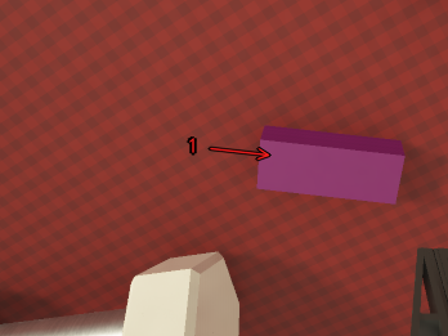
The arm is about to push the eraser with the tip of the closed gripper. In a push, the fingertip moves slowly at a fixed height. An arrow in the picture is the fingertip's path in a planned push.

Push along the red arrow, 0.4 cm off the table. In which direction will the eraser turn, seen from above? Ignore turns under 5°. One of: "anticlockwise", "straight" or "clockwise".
straight
